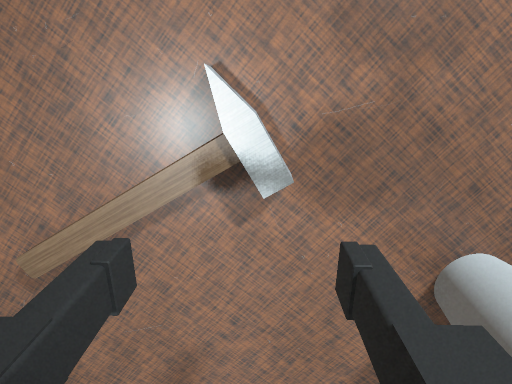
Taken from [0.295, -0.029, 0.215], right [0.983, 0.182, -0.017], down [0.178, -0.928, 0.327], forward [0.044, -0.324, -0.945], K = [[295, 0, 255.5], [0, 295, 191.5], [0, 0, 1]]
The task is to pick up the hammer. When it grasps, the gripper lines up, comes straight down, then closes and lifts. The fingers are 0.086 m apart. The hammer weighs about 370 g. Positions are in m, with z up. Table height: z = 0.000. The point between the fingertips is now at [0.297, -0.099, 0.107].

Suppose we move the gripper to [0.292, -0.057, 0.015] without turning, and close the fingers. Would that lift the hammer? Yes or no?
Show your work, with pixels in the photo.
Open fingertips: [185, 132] and [312, 133]
Their height above the table: 0.015 m
Way in: clear.
The fingers overlap it by 0.009 m from their tips.
Width at the pads: 0.046 m
Once gripped, the pads press on it about 10° from head-on.
Weight: about 370 g
Center of mass: [234, 149], 0.012 m horizontally from the middle of where it's gripped
The pads can hold that.
Answer: Yes

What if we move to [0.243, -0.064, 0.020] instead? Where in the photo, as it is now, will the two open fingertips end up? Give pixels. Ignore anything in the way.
[109, 130] and [239, 131]

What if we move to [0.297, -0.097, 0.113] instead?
[127, 265] and [340, 268]
